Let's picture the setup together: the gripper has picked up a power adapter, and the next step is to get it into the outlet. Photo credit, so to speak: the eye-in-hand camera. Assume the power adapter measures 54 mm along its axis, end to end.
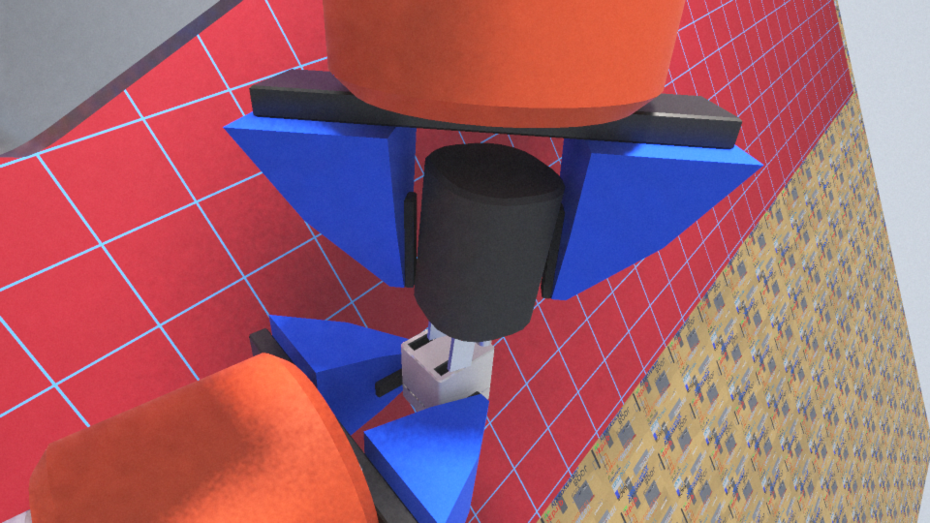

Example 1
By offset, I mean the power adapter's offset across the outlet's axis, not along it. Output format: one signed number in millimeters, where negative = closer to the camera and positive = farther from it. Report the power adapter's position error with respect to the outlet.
-9

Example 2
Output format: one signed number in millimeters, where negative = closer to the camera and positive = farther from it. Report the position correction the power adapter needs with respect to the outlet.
9

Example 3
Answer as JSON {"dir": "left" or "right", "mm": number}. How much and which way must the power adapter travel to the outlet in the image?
{"dir": "left", "mm": 5}

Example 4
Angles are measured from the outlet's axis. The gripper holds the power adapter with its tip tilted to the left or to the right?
The tip is tilted to the left.

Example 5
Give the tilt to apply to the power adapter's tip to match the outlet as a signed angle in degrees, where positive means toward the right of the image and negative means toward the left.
+4°

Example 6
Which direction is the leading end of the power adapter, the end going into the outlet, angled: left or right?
left

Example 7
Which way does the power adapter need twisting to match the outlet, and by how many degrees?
Counterclockwise, 13°
